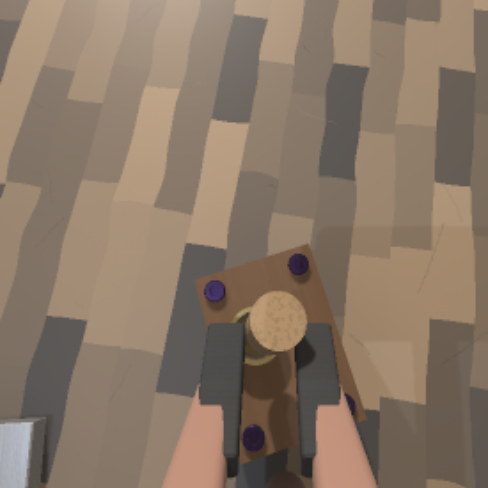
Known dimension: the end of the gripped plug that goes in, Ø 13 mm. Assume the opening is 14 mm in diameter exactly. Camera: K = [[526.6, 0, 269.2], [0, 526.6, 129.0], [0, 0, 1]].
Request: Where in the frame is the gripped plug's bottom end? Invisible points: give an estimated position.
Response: (262, 335)
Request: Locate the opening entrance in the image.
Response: (255, 335)
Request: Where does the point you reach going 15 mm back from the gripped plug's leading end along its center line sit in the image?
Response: (270, 328)
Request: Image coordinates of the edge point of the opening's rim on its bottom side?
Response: (255, 360)
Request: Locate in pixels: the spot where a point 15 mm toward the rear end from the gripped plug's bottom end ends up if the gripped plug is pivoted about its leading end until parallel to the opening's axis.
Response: (261, 336)
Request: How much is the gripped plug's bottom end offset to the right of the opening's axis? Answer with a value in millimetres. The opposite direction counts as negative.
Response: 2.2
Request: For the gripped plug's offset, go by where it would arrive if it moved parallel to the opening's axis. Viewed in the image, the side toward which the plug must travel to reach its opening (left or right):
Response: Left
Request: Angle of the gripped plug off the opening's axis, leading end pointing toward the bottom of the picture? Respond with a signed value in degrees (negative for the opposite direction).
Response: 8
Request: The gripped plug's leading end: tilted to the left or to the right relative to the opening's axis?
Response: left
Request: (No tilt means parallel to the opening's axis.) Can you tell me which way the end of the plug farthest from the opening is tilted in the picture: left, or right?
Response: Right
